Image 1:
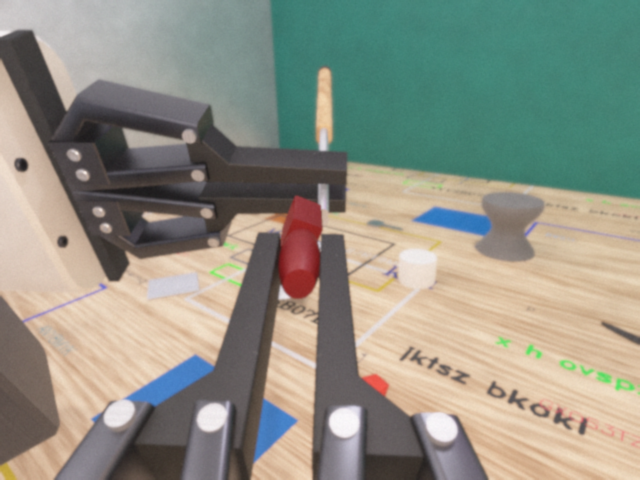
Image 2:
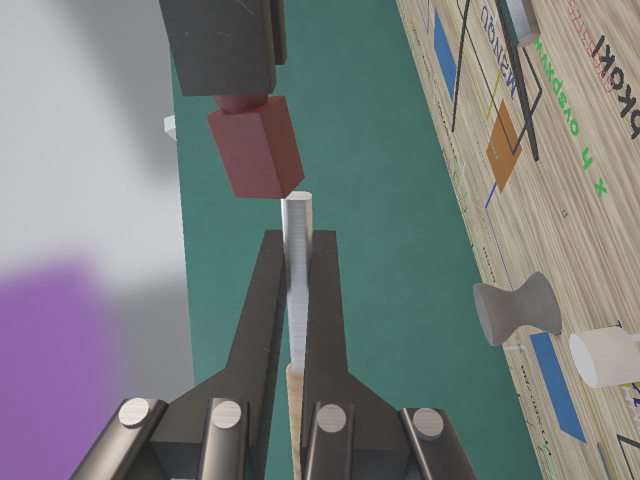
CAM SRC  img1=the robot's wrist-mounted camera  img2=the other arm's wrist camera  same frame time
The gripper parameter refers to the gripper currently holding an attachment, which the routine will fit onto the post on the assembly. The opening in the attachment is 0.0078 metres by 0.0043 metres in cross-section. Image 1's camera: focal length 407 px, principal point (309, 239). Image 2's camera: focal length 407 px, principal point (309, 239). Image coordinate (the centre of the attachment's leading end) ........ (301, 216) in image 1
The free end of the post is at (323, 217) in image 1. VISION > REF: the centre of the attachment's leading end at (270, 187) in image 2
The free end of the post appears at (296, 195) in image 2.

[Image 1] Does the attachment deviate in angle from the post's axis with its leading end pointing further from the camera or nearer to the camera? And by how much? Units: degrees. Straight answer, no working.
12° further

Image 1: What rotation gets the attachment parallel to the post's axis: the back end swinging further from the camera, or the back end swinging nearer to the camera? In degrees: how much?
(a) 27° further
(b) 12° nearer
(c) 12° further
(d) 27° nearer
c

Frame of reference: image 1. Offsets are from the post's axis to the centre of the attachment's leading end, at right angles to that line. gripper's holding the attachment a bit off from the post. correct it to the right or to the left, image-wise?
to the right

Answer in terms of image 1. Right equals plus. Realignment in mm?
7 mm

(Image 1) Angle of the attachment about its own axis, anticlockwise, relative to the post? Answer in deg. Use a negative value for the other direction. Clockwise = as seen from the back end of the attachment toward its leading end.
-23

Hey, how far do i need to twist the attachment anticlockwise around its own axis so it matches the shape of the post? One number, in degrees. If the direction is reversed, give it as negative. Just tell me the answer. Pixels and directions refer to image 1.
23

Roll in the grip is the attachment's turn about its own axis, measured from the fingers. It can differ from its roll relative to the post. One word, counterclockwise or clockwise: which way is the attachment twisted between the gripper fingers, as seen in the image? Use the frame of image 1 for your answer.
clockwise

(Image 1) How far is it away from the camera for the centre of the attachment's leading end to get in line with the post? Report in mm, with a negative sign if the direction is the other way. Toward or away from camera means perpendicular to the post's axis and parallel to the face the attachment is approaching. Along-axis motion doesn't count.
4

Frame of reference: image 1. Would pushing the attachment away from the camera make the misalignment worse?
No

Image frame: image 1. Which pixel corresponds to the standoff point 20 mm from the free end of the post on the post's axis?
(322, 257)

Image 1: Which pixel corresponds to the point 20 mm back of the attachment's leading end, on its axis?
(300, 246)

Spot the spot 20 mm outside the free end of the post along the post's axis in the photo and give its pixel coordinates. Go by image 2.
(293, 107)

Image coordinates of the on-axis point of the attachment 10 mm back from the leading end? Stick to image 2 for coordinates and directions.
(256, 141)

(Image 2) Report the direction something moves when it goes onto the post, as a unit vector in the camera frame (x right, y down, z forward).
[0.01, 0.81, 0.59]

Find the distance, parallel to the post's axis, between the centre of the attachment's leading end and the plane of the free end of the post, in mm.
6 mm

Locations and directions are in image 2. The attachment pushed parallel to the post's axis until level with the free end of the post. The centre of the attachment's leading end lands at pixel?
(272, 211)

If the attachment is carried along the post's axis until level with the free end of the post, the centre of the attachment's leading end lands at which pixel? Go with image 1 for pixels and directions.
(302, 206)

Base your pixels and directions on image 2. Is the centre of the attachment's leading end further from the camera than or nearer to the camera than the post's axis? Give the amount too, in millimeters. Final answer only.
6 mm nearer

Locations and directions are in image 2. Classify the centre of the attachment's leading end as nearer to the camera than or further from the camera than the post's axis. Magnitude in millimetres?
6 mm nearer

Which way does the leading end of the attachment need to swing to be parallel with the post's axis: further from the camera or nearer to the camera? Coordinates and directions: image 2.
further

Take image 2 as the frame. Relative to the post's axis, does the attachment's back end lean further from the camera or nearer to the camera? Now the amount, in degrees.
4° further
